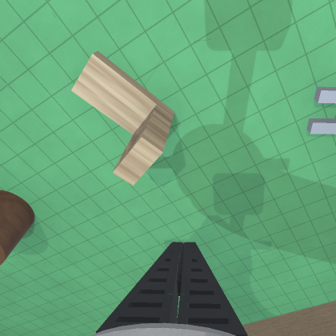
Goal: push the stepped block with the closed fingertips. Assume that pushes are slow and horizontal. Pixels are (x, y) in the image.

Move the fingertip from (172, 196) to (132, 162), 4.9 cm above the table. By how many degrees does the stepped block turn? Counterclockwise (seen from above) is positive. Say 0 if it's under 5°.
-22
